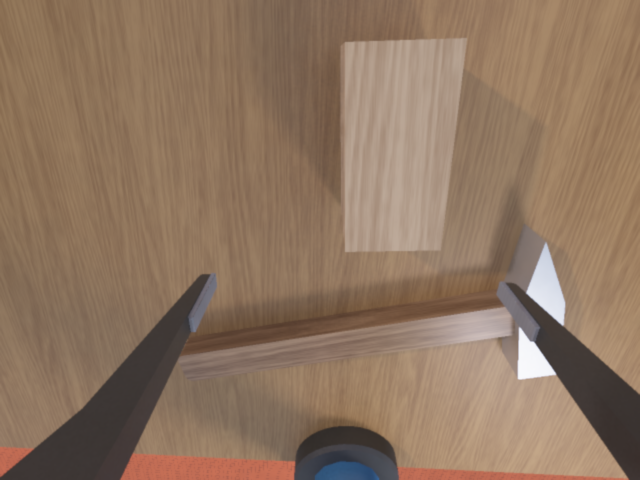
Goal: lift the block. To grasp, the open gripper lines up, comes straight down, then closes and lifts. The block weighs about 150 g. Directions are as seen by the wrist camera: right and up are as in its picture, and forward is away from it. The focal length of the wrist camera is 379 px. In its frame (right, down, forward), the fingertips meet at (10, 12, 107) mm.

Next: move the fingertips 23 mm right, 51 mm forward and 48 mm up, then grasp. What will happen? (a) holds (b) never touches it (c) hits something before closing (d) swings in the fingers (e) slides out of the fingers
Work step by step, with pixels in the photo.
Open fingertips: (306, 152) and (496, 157)
Their height above the table: 63 mm
Way in: clear.
Between the pads: nothing. They close 3 mm short of it.
Answer: b
